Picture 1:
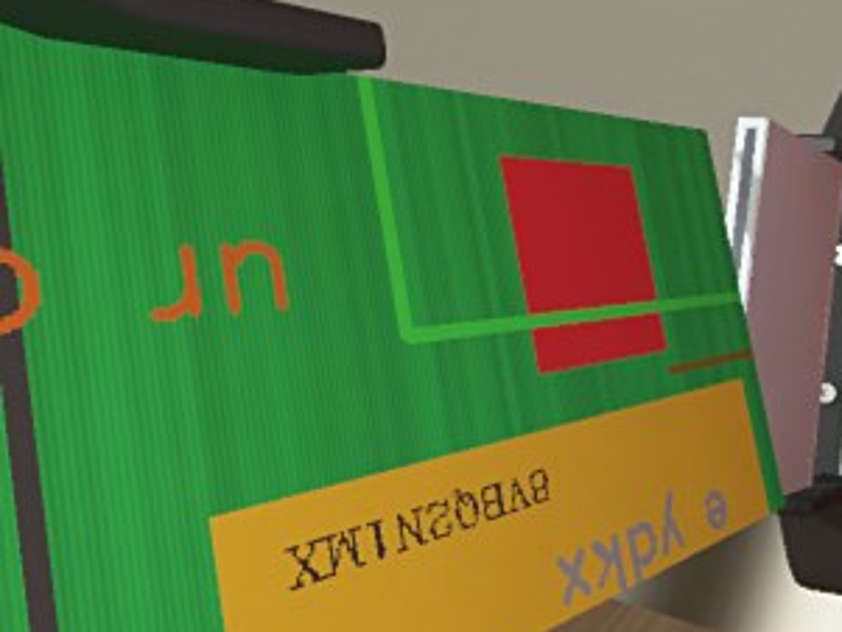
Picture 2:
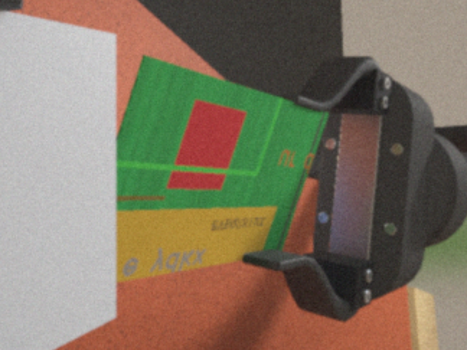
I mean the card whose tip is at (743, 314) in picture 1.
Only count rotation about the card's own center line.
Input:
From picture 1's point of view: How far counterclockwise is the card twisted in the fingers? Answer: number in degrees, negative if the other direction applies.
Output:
15
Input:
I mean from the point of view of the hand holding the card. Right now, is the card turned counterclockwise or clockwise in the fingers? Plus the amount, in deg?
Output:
15 degrees counterclockwise
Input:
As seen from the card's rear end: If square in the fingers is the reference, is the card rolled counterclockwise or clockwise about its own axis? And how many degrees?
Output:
15 degrees counterclockwise
